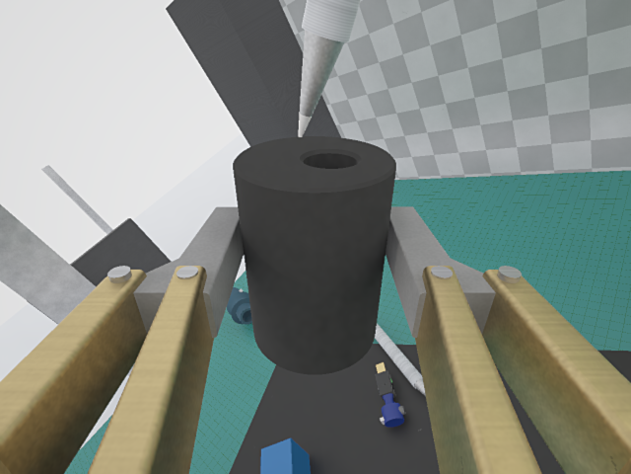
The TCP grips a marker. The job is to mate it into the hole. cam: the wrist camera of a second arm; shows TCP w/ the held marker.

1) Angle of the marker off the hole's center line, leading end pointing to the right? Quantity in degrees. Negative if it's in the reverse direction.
-15
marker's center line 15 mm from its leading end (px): [312, 85]
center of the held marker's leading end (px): [300, 136]
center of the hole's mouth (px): [330, 158]
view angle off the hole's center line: 72°
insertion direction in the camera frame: [0.00, 0.85, 0.52]
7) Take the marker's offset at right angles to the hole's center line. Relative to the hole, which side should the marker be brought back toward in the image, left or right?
Right
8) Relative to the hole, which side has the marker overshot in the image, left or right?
Left
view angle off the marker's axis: 68°
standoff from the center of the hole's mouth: 3.4 mm
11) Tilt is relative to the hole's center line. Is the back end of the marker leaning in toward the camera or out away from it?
toward
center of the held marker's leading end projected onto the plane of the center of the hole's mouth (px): [300, 147]
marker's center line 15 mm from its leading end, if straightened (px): [299, 82]
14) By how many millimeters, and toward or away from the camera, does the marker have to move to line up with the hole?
9.9 mm toward the camera.
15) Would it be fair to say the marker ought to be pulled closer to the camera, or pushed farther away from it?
pulled
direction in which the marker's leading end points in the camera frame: [-0.26, 0.75, 0.60]
